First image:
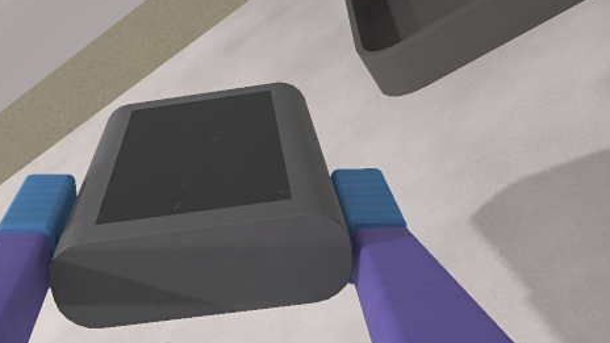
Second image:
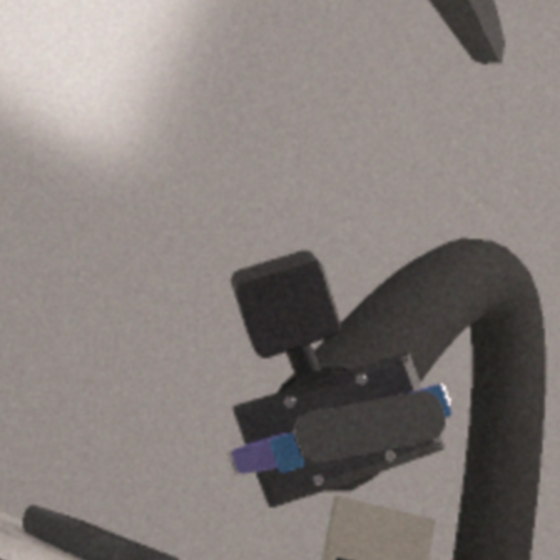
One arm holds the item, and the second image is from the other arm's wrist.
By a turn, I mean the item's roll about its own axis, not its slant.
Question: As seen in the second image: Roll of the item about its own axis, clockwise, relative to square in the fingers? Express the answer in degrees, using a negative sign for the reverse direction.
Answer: +7
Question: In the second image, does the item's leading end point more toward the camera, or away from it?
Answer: Toward
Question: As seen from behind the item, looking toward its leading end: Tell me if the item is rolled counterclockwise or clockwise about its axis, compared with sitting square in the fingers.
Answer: Counterclockwise
